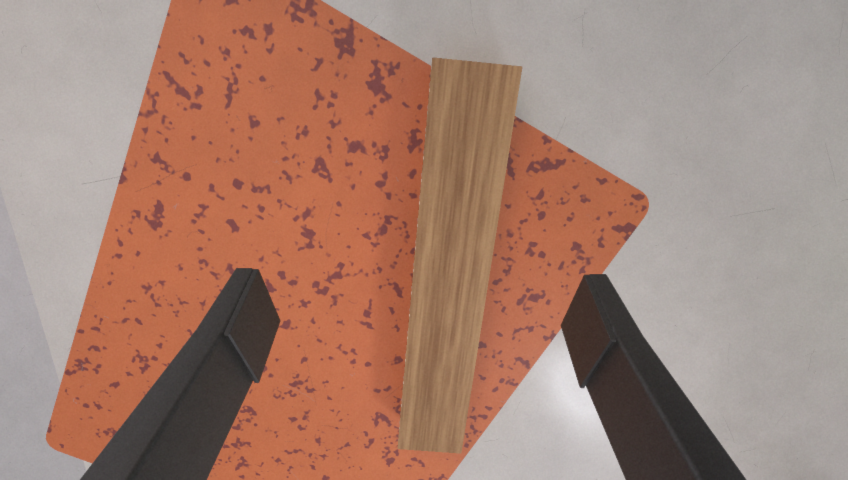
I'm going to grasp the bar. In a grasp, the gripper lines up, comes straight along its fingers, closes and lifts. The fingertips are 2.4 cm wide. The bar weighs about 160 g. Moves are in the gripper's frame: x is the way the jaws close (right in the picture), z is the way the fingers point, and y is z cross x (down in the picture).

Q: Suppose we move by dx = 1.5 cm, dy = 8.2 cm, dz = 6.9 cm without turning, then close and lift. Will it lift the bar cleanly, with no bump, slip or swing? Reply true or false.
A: true
